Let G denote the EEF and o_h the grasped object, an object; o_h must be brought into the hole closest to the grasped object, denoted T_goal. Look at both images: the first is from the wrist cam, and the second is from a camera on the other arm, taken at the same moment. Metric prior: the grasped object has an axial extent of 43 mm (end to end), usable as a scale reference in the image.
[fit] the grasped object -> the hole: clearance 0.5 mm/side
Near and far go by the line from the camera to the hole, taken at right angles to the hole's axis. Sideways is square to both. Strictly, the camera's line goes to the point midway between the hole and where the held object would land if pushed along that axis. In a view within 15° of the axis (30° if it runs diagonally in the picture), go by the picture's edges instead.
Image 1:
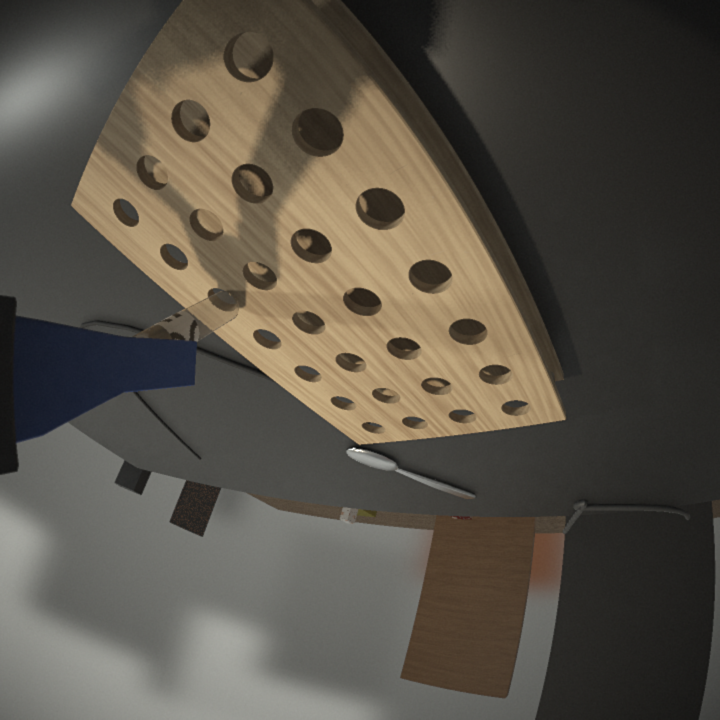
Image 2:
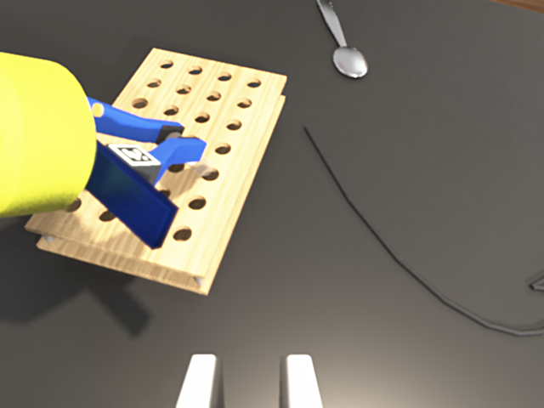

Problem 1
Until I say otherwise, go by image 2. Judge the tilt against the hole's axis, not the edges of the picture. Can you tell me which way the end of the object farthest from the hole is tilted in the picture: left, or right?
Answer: Left
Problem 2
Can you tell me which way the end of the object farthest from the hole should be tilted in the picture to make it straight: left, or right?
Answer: Right
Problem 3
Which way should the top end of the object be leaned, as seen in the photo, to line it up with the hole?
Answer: Right
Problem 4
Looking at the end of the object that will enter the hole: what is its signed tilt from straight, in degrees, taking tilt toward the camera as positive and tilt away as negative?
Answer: -18°
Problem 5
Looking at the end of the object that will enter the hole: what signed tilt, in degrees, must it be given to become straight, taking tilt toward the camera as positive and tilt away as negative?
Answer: 18°
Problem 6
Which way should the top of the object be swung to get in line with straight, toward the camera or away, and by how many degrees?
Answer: Away from the camera, 18°
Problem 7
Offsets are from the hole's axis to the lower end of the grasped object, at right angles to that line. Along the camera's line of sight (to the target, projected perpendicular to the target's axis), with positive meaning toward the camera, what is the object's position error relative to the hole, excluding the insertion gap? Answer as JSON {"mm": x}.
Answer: {"mm": -3}
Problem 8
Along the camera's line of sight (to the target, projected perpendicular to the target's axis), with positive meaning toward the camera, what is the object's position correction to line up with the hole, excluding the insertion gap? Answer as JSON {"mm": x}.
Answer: {"mm": 3}
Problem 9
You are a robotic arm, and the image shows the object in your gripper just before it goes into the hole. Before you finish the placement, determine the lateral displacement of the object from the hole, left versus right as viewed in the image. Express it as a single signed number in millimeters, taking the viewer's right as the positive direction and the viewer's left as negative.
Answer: -3 mm
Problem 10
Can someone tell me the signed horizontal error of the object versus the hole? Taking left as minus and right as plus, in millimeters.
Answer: -3 mm
